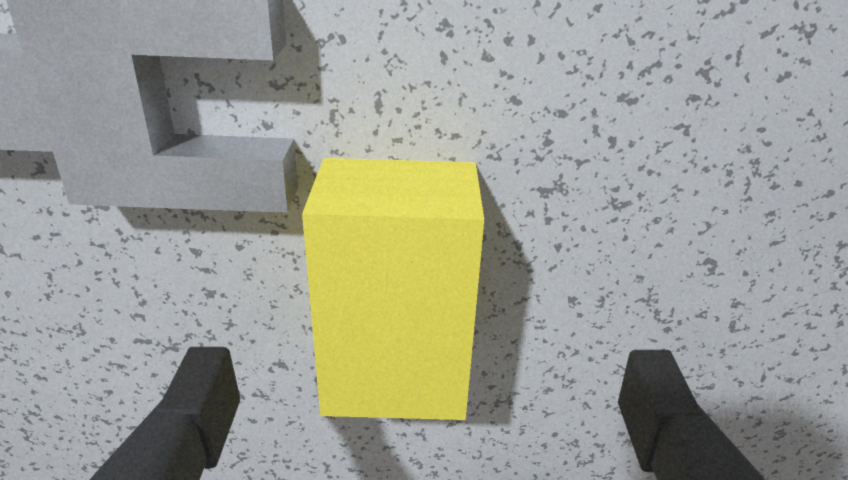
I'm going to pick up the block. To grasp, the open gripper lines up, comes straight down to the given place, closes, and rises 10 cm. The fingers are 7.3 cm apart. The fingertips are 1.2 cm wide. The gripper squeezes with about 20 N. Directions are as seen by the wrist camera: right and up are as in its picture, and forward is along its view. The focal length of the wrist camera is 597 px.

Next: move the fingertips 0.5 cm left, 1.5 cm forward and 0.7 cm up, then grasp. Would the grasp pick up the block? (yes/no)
yes

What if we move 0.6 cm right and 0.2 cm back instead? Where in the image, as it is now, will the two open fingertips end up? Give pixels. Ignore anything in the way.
(264, 376) and (659, 379)

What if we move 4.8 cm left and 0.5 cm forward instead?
(0, 368) and (369, 371)
